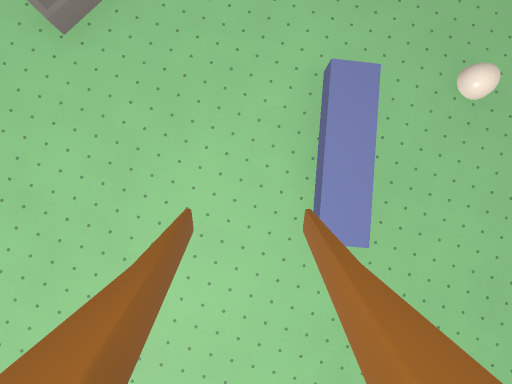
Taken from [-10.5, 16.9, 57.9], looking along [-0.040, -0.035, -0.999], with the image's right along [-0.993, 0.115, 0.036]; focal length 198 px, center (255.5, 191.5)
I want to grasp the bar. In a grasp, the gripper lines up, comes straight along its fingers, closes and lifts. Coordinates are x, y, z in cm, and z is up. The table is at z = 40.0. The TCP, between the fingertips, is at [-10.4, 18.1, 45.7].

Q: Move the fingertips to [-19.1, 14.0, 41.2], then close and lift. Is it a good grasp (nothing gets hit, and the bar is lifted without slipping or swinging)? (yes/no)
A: yes

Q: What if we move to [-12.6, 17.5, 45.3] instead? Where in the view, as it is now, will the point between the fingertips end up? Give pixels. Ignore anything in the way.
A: [281, 205]

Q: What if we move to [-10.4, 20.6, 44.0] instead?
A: [252, 252]

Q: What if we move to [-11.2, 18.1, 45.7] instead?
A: [261, 217]

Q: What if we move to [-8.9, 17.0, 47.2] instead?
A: [217, 203]

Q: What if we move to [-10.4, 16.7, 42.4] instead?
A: [246, 196]

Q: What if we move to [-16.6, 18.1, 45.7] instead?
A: [347, 207]

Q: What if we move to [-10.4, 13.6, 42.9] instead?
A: [242, 156]
